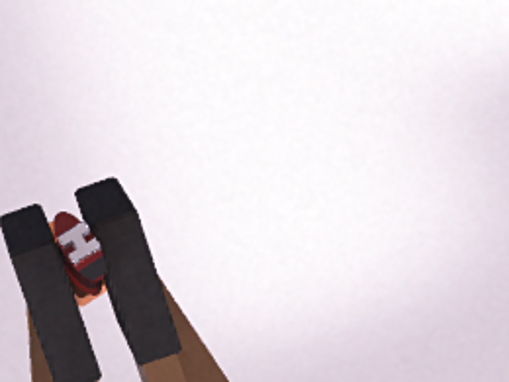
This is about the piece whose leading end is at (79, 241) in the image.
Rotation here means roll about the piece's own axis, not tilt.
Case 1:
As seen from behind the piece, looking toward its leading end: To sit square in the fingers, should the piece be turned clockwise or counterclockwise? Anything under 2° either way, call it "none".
counterclockwise
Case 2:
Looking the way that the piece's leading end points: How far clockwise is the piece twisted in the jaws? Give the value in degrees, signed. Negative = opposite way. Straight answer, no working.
13
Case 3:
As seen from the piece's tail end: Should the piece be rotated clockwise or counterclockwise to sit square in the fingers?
counterclockwise
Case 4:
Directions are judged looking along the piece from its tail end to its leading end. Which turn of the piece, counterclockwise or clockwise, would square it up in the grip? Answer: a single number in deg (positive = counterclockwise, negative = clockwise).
13
